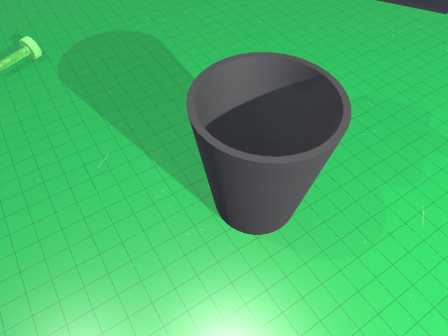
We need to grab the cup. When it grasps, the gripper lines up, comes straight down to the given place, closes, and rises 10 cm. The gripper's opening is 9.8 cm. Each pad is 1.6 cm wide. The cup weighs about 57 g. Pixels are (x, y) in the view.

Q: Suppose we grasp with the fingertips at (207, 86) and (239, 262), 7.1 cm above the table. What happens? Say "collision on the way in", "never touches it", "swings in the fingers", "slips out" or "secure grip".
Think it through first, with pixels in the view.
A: Way in: a finger hits the cup at (221, 63).
Answer: collision on the way in
